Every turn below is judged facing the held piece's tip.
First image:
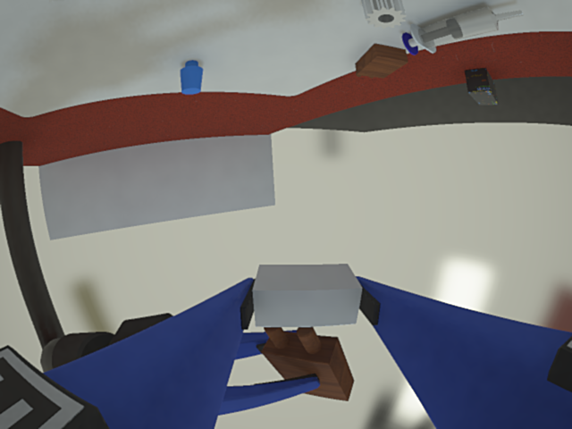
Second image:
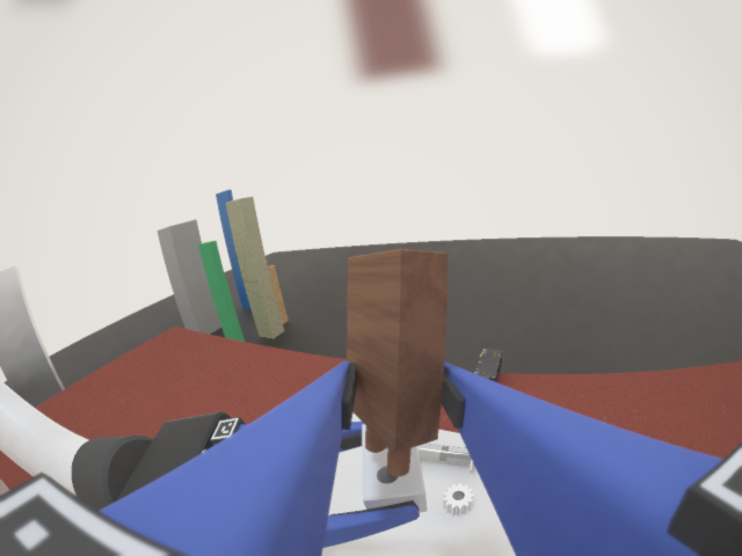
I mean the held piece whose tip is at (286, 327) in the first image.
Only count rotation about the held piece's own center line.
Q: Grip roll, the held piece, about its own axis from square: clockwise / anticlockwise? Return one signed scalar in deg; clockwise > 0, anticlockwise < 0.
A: +26

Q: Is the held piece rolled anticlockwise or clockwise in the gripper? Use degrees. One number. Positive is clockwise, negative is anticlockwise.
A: +26
